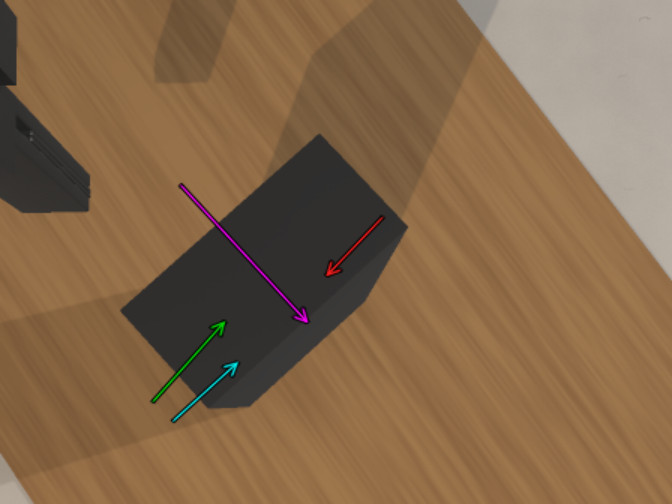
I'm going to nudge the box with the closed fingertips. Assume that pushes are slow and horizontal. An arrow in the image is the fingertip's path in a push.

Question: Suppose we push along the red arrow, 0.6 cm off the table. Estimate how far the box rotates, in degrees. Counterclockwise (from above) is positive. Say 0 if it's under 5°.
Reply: 0
